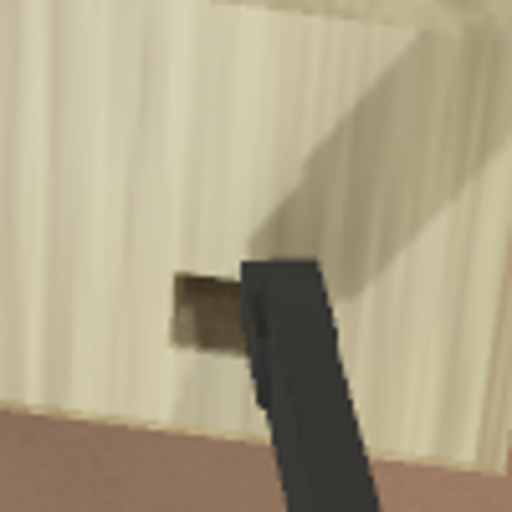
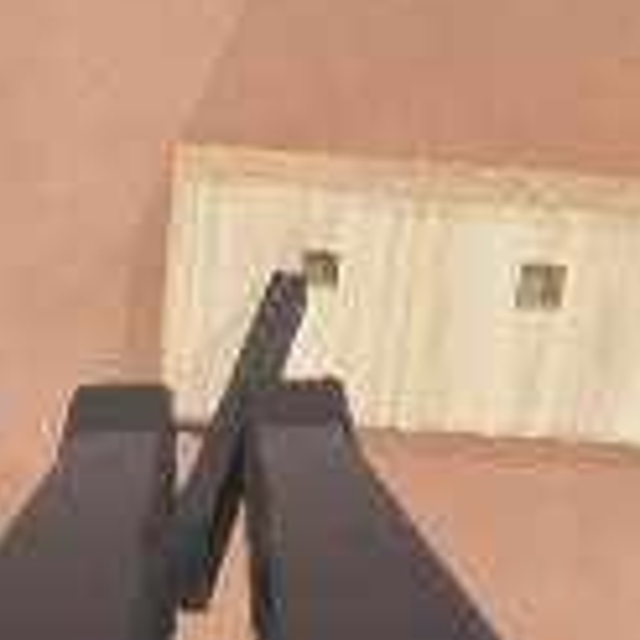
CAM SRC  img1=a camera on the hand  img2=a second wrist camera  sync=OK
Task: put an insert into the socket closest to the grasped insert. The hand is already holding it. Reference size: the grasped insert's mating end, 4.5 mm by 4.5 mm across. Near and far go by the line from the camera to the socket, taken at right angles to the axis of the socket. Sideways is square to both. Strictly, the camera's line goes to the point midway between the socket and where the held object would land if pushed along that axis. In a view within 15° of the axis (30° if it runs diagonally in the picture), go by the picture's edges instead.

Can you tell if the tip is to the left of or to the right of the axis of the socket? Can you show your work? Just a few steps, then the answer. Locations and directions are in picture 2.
Tip at (289, 289), socket at (320, 270)
Gap along the axis ≈ 0.8 mm
Pushed straight in, it lands at (289, 287)
Its miss has a component of 35.4 px to the left
Scale that way ≈ 7.82 px/mm
Offset = 35.4 / 7.82 = 4.5 mm
Answer: left
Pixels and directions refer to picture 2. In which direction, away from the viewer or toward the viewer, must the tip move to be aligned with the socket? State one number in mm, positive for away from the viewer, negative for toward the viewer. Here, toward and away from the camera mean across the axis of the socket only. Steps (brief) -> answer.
Picture 2: tip at (289, 289), socket at (320, 270)
Picture 1: tip at (279, 293), socket at (213, 315)
Let g be the gap along the axis, d the offset away from picture 2's camera, and s the offset to the right in picture 2
s ≈ -4.5 mm
In picture 2 it looks 0.3 mm out along the axis: 0.26 g + 0.96 d + 0.04 s = 0.3
In picture 1 it looks -2.1 mm out along the axis: 0.52 g - 0.67 d + 0.52 s = -2.1
Solving: g = 0.8 mm, d = 0.3 mm
Answer: -0.3
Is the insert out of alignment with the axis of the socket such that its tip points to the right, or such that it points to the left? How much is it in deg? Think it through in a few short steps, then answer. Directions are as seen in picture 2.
Tip at (289, 289)
50 mm back along its center line: (234, 441)
If it were straight, that would be at (341, 415)
The difference has a component of 108.4 px to the left
At about 10.25 px/mm, that's 108.4 / 10.25 = 10.6 mm
Its tail end leans asin(10.6 / 50) = 12° that way, so its tip points to the right
Answer: 12 degrees right
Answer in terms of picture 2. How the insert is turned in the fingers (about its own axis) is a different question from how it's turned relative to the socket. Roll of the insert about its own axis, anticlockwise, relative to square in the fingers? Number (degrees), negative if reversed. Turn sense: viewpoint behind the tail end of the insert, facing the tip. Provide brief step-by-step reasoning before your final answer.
Across its tip, its midline runs from (272, 288) to (307, 290)
Square in the fingers, that would run from (272, 289) to (307, 289)
So it's rolled about 2° clockwise
Answer: -2
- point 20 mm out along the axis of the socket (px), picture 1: (171, 510)
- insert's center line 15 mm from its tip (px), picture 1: (310, 421)
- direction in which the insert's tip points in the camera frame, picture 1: [-0.16, -0.64, 0.75]
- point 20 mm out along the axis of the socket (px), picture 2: (341, 311)
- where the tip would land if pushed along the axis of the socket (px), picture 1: (280, 286)
